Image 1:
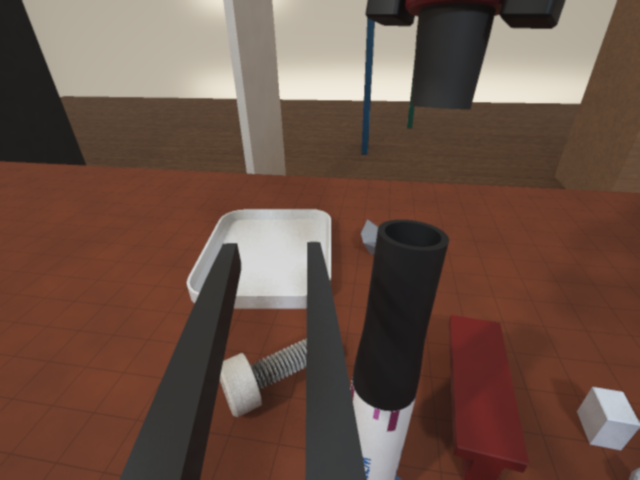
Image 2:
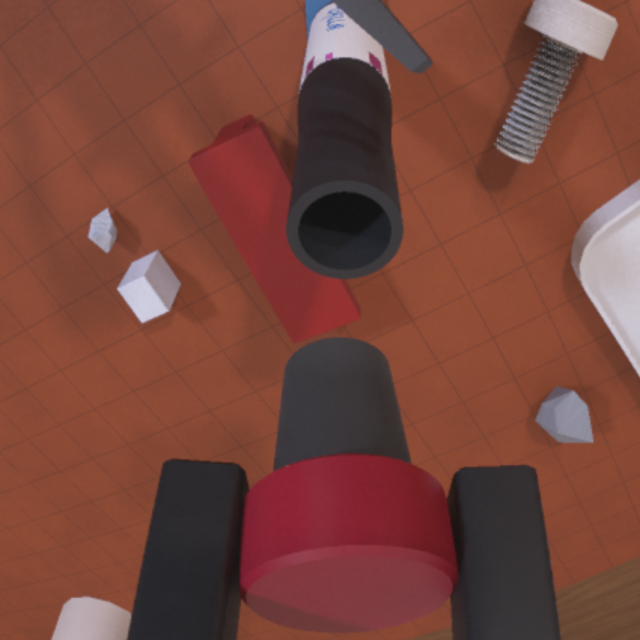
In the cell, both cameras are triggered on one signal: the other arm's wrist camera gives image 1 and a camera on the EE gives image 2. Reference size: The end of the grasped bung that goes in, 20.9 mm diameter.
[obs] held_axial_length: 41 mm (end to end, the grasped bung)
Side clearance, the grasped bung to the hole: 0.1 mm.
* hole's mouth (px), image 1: [412, 233]
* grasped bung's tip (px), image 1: [440, 107]
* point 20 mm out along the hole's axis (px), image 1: [422, 182]
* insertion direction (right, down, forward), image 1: [-0.05, 0.89, 0.45]
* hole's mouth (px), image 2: [344, 232]
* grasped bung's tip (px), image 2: [337, 374]
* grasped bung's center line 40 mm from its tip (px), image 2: [349, 590]
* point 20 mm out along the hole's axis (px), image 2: [344, 286]
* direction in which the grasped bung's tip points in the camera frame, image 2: [-0.03, -0.57, 0.82]
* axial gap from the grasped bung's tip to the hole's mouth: 45.4 mm
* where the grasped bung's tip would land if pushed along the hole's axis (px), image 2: [339, 231]
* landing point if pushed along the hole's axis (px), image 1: [415, 234]
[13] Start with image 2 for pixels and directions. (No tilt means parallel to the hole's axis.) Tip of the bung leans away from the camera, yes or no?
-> No
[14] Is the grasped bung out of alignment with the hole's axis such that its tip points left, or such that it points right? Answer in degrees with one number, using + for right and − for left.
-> -3
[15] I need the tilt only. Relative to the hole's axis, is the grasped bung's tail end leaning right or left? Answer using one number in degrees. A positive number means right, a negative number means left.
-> +3
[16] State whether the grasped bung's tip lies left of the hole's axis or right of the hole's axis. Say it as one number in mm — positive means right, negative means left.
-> -1.2
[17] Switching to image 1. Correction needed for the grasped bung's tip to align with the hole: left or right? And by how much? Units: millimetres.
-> left, 1.0 mm
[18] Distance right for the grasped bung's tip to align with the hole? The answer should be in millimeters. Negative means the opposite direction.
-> -1.0
